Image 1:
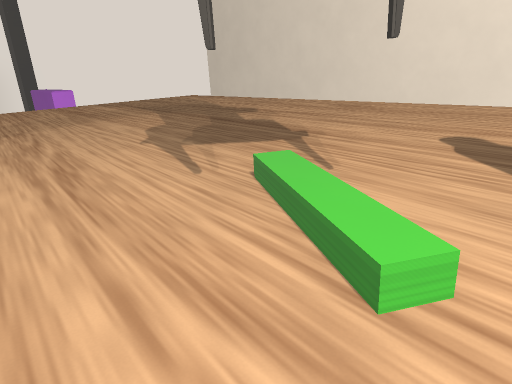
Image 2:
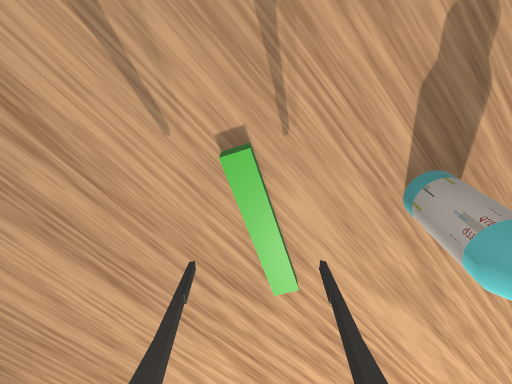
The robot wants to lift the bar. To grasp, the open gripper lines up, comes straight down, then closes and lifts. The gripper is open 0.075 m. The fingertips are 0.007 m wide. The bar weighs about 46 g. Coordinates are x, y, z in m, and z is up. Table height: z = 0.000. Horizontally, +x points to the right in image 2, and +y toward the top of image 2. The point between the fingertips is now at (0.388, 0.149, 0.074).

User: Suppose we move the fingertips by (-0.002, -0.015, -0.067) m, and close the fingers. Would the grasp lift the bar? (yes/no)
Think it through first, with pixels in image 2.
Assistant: Open fingertips: (210, 226) and (299, 225)
Their height above the table: 0.006 m
Way in: clear.
The fingers overlap it by 0.009 m from their tips.
Width at the pads: 0.026 m
Once gripped, the pads press on it about 15° from head-on.
Weight: about 46 g
Center of mass: (263, 226), 0.001 m horizontally from the middle of where it's gripped
The pads can hold that.
Answer: yes

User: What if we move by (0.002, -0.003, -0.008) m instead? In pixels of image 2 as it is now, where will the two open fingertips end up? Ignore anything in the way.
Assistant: (201, 259) and (319, 259)

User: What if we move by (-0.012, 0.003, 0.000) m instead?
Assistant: (175, 261) and (300, 260)

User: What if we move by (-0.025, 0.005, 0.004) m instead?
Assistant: (150, 261) and (278, 261)

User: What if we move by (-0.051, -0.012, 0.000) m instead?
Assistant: (115, 279) and (235, 279)
